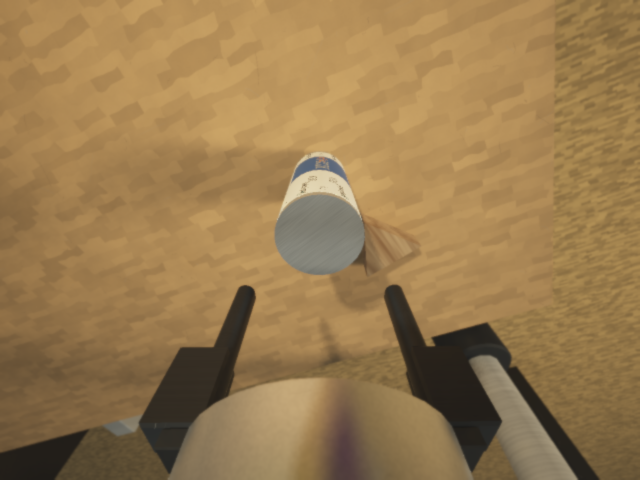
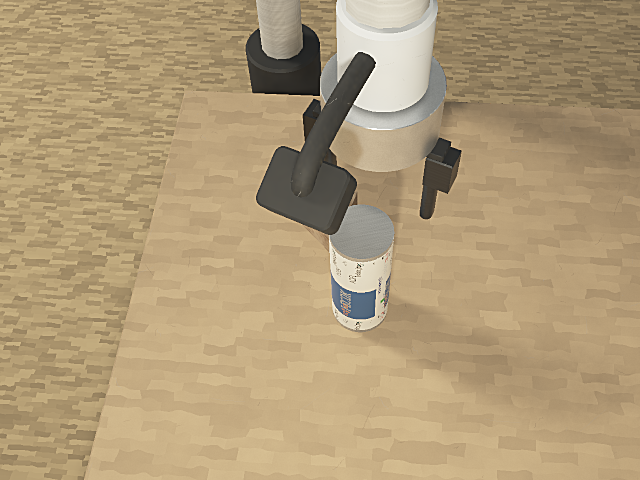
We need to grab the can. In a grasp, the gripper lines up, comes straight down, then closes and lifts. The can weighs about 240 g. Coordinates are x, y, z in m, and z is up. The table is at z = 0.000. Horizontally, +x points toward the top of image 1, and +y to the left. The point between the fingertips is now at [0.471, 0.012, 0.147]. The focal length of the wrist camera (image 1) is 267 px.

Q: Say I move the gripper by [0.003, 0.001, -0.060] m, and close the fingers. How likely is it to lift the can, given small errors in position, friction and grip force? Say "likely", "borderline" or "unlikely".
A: unlikely

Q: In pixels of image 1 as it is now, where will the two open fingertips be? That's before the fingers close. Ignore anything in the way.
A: [270, 241] and [366, 240]

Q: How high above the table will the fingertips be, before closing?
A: 0.088 m

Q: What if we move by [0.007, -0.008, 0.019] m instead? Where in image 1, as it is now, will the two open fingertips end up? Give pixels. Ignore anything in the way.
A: [262, 305] and [408, 305]

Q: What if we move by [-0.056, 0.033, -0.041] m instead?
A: [234, 314] and [325, 314]

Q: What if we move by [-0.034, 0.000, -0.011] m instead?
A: [264, 320] and [374, 320]

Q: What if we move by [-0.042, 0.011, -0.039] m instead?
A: [258, 302] and [353, 302]

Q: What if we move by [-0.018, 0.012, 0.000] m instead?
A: [240, 316] and [361, 315]

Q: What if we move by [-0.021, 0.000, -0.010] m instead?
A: [262, 308] and [377, 308]

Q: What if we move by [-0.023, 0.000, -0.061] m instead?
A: [274, 267] and [365, 267]

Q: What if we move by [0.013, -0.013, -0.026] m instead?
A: [281, 251] and [396, 250]
